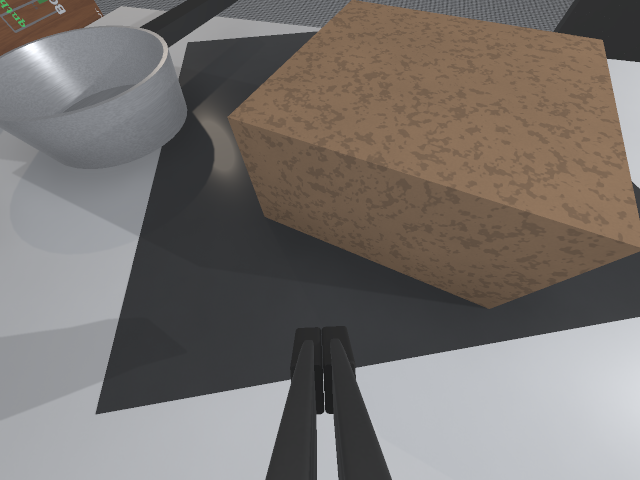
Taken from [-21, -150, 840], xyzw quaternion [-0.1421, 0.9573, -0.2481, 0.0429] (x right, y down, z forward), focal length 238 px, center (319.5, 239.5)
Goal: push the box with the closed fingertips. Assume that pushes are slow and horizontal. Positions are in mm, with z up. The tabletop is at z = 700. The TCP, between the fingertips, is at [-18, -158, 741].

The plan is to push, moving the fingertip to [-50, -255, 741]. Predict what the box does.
It slides, and turns counterclockwise by about 10° (seen from above).

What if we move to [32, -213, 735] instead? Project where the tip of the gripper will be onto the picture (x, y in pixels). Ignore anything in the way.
[262, 213]

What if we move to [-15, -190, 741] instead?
[337, 270]

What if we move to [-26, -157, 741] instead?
[343, 356]

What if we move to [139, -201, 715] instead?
[113, 207]
